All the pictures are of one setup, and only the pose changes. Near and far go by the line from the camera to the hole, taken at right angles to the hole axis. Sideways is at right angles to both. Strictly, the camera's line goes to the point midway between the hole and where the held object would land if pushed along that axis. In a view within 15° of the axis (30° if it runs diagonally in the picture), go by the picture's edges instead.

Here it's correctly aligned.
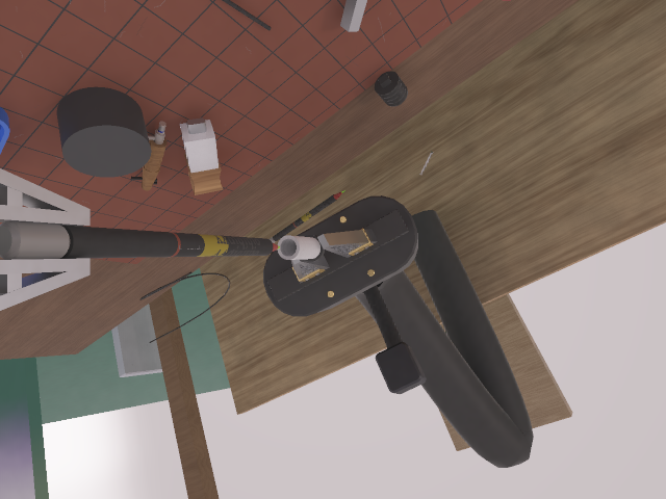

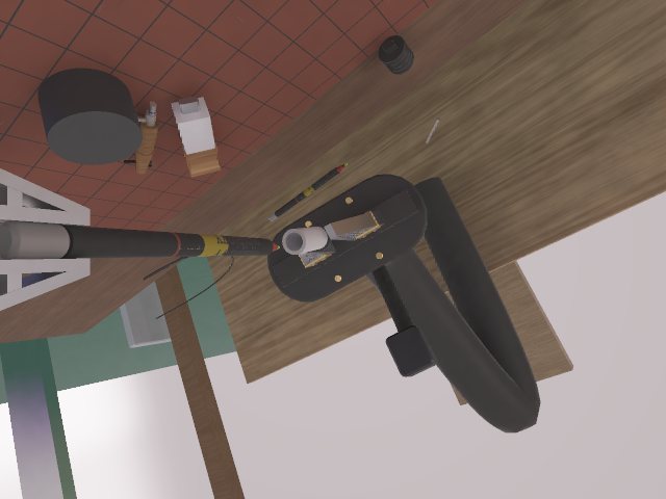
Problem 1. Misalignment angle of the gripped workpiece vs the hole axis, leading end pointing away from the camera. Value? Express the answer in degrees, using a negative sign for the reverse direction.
1
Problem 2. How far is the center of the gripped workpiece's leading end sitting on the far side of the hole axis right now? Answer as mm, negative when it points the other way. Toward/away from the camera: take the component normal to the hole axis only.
8
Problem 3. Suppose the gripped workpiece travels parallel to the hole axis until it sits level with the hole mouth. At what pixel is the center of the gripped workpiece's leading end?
[279, 247]
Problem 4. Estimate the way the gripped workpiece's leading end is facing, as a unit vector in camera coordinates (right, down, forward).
[0.32, 0.01, 0.95]

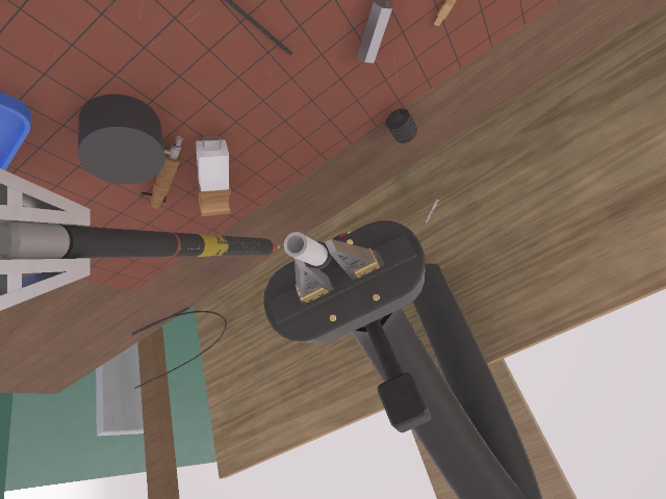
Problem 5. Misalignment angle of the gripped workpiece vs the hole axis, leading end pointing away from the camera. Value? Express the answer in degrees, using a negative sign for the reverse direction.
4
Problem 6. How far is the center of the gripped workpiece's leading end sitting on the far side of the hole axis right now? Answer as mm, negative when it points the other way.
4
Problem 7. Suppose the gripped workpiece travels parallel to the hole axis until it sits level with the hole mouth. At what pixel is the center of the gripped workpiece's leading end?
[284, 249]
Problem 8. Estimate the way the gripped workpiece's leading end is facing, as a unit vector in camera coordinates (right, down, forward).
[0.32, 0.01, 0.95]

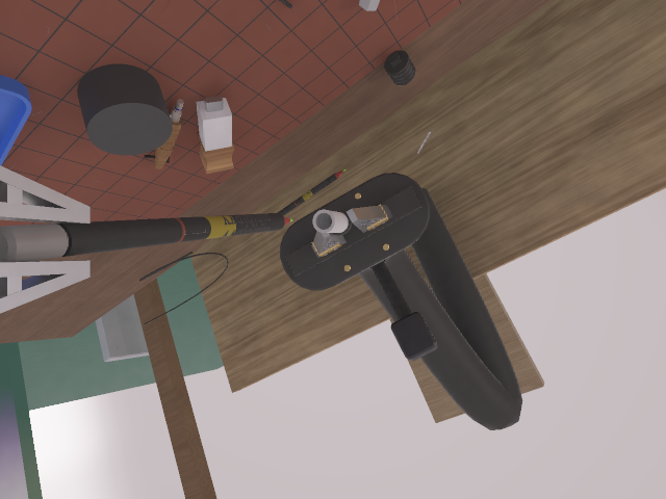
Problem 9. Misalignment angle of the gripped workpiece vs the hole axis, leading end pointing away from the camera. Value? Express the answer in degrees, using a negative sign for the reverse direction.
-7
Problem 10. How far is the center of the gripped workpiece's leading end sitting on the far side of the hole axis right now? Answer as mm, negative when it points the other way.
8
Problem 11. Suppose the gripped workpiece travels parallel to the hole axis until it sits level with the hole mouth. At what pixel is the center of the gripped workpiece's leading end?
[309, 221]
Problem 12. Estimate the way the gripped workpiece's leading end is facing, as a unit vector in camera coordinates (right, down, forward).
[0.38, -0.10, 0.92]

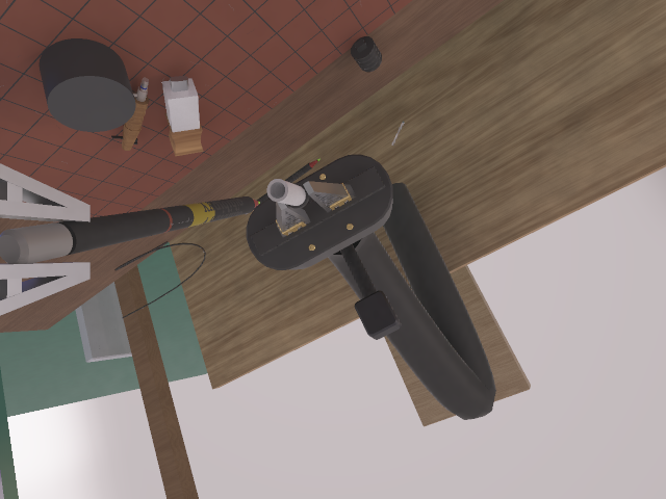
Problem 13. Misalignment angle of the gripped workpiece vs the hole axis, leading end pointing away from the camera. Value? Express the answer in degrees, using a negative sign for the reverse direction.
3
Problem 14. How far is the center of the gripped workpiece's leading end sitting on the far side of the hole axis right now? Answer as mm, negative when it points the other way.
-3
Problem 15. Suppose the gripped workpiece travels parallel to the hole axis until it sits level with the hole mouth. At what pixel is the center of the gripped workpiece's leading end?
[278, 206]
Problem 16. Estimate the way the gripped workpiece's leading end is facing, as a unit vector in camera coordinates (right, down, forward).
[0.23, -0.18, 0.96]

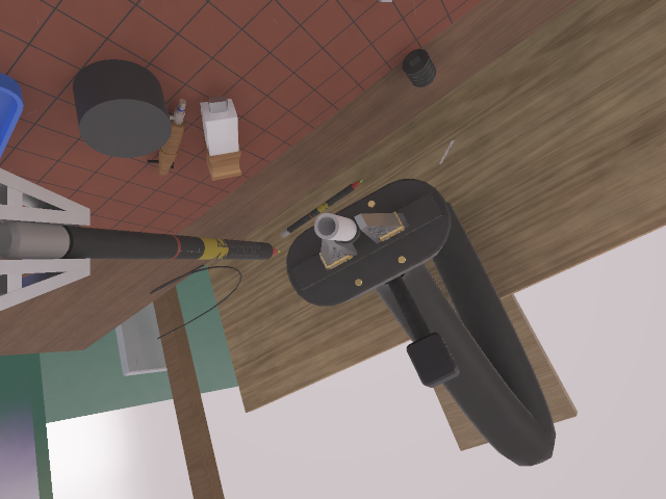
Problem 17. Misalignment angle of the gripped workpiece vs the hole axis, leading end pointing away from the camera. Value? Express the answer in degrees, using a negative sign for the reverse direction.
0
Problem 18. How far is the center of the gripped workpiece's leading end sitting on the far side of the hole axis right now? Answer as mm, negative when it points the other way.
23
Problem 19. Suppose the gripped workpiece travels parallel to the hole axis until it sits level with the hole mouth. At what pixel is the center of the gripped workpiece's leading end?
[280, 251]
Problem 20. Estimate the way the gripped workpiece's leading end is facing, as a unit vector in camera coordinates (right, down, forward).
[0.32, 0.02, 0.95]

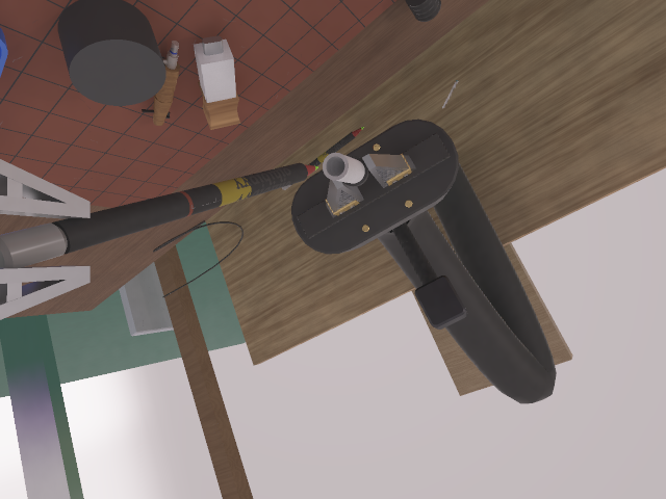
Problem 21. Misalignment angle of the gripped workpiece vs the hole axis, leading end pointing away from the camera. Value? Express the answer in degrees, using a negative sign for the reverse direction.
-8
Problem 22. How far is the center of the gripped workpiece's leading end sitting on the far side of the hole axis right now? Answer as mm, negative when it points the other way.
6
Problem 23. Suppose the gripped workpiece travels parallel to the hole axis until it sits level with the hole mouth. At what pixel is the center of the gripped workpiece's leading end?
[321, 168]
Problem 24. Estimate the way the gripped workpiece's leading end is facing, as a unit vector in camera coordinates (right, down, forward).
[0.49, -0.30, 0.82]
